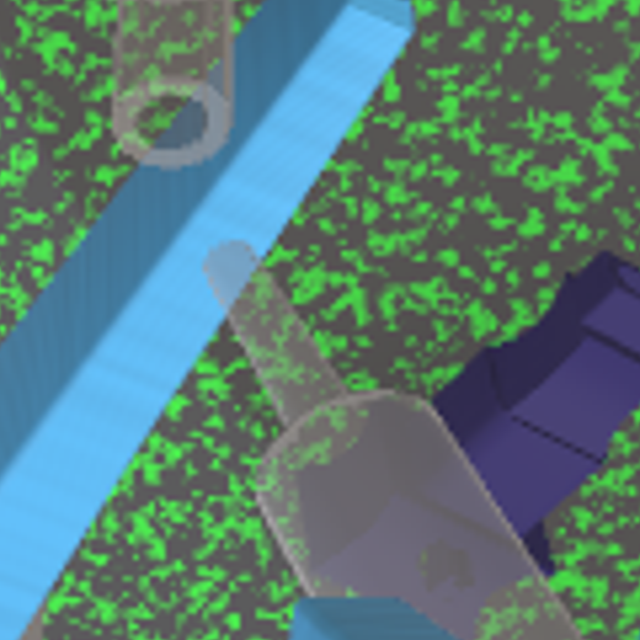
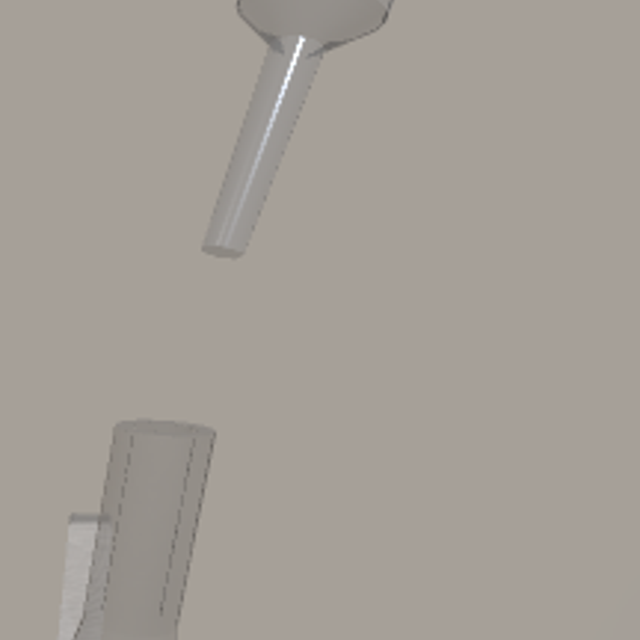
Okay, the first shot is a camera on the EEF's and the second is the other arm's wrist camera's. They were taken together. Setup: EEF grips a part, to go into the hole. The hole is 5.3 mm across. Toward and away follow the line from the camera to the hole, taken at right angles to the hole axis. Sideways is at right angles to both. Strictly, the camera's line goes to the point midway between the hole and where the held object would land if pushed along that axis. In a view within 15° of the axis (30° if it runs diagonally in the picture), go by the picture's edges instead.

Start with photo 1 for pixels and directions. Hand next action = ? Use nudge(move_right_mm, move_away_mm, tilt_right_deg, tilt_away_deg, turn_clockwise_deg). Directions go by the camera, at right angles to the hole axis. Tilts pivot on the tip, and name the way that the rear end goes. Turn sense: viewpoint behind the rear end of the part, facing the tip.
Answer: nudge(-4.0, 0.2, -20, 2, 0)
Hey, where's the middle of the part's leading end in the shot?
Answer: (227, 260)
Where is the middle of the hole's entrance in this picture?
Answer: (171, 122)
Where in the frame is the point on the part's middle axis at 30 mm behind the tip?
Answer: (404, 556)
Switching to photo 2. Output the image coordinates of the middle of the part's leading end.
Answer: (221, 252)
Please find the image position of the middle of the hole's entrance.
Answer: (165, 428)
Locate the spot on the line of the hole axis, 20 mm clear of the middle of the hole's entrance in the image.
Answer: (206, 202)
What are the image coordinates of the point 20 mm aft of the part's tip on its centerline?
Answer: (304, 27)
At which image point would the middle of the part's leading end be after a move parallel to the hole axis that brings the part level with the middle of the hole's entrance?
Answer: (189, 423)
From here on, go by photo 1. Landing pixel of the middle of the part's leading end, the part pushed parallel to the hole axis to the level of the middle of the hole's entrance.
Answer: (227, 118)
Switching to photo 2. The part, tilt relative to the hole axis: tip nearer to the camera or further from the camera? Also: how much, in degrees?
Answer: nearer, 18°
